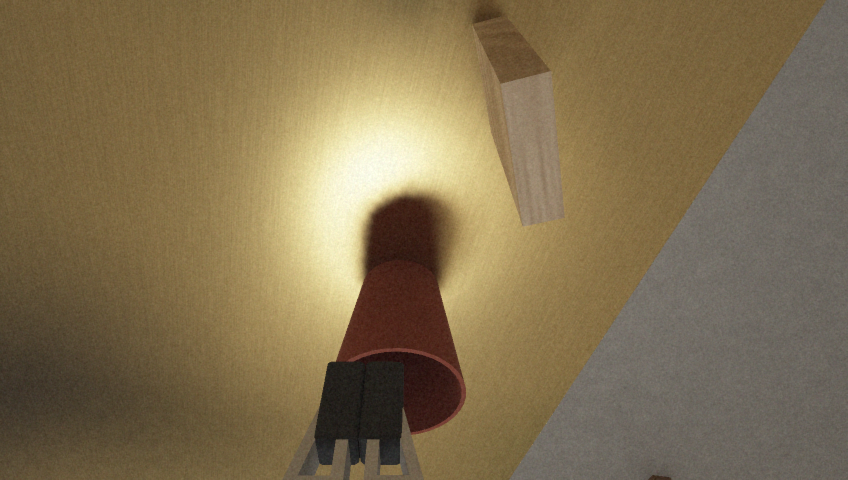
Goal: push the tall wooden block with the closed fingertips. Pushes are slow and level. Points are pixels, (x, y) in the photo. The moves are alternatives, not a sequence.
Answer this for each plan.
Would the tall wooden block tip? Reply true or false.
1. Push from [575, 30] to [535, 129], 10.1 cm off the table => true
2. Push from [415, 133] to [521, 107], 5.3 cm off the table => true
